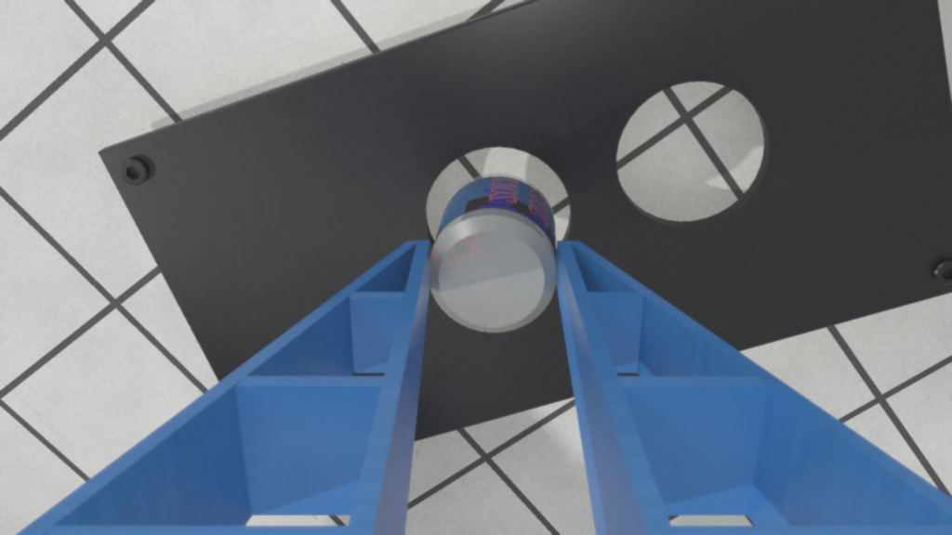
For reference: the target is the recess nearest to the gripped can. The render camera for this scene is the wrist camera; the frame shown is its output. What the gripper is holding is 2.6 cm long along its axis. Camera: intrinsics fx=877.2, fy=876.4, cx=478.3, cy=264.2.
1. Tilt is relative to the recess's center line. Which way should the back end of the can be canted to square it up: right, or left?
It should be canted right.
